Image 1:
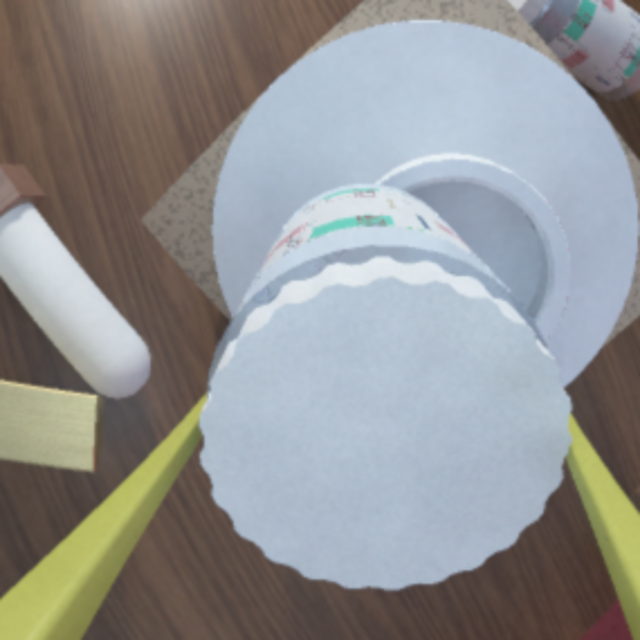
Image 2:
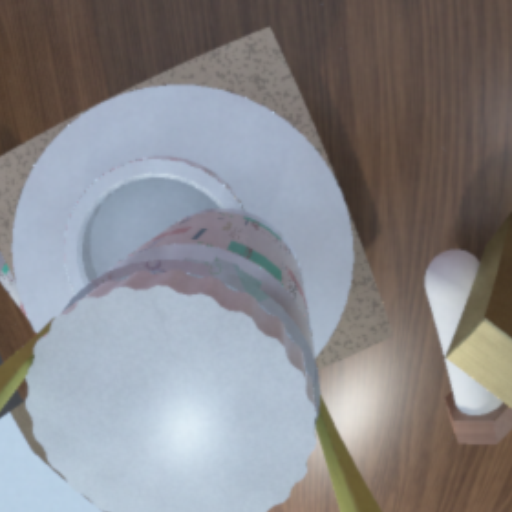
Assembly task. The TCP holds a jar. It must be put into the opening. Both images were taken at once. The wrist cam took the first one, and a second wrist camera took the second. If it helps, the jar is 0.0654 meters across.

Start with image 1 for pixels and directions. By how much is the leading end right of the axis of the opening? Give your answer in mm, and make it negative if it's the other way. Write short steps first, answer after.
Leading end at [365, 279], opening at [453, 279]
Gap along the axis ≈ 5.8 mm
Pushed straight in, it lands at [367, 275]
Its miss has a component of 86.4 px left
Scale that way ≈ 2.89 px/mm
Offset = 86.4 / 2.89 = 29.9 mm
Answer: -29.9

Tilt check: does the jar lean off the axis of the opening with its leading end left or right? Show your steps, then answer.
Leading end at [365, 279]
50 mm back along its center line: [372, 332]
If it were straight, that would be at [347, 334]
The difference has a component of 24.8 px right
At about 3.91 px/mm, that's 24.8 / 3.91 = 6.3 mm
Its back end leans asin(6.3 / 50) = 7° that way, so its leading end points left
Answer: left
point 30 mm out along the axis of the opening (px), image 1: [458, 307]
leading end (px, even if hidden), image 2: [223, 285]
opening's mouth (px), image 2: [157, 257]
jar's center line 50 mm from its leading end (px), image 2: [205, 328]
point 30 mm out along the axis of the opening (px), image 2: [147, 278]
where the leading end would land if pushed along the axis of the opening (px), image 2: [223, 281]
